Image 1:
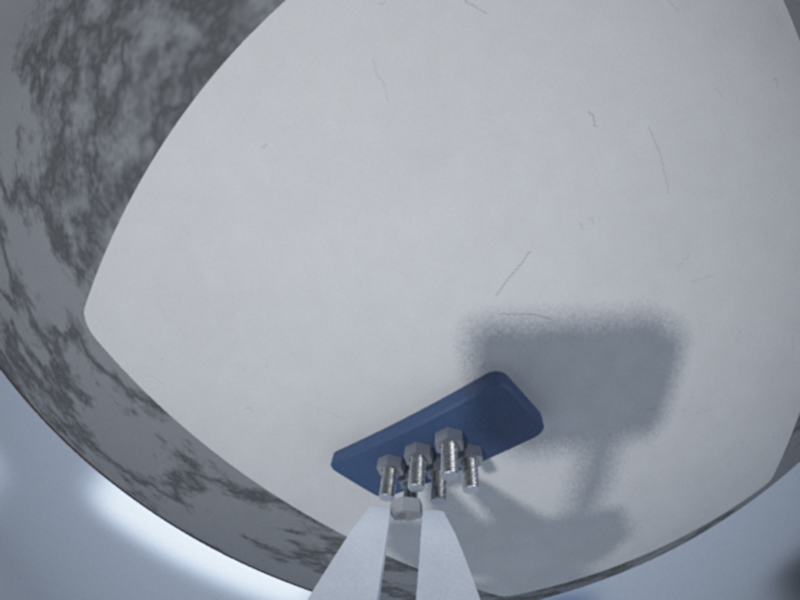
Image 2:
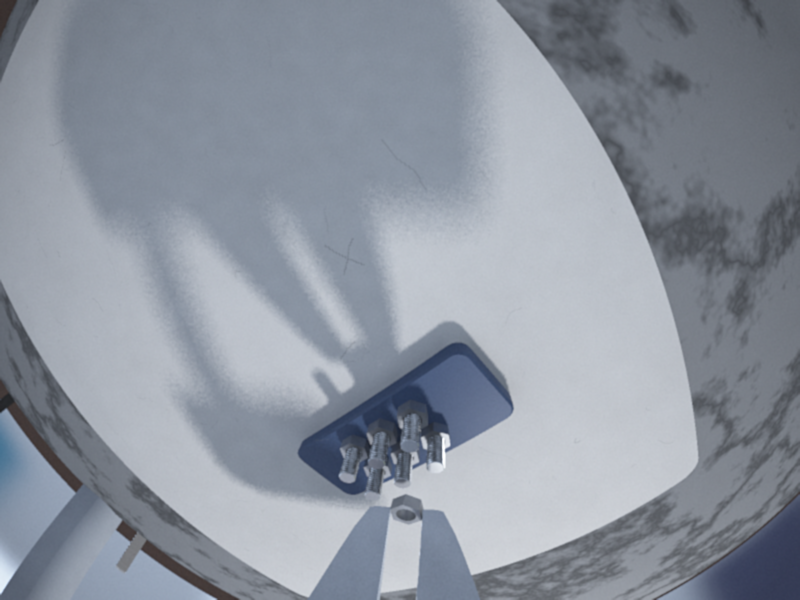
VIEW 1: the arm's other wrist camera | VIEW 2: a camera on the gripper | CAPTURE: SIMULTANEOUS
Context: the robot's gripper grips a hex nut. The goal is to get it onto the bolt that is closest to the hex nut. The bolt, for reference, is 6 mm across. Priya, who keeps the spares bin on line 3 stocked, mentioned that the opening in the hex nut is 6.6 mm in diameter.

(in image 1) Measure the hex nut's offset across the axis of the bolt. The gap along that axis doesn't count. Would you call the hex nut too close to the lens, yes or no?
Yes

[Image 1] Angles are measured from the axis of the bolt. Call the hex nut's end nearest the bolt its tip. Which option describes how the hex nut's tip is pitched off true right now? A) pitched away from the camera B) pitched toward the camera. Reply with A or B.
B

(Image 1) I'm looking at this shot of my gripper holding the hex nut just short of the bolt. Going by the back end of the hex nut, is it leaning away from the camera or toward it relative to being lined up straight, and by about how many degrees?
Away from the camera, 4°

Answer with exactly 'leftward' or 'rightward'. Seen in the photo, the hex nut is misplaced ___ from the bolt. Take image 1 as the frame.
leftward

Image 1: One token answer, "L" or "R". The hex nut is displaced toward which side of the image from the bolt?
L

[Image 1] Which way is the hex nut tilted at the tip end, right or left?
Left

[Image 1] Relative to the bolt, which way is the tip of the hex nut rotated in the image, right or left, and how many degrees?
Left, 6 degrees
